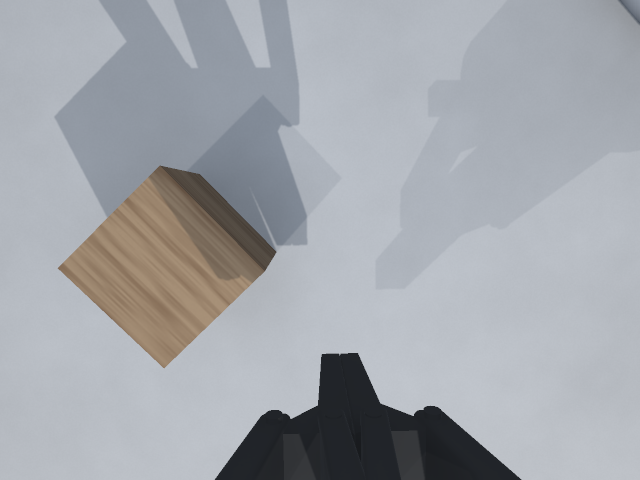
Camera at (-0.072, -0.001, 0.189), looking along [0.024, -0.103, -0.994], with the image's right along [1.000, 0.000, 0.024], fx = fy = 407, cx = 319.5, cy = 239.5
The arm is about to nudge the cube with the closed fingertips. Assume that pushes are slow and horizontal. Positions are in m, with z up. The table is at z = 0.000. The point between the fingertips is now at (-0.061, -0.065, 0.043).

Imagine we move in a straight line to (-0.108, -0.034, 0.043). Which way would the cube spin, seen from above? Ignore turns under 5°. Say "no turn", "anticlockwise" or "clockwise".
no turn
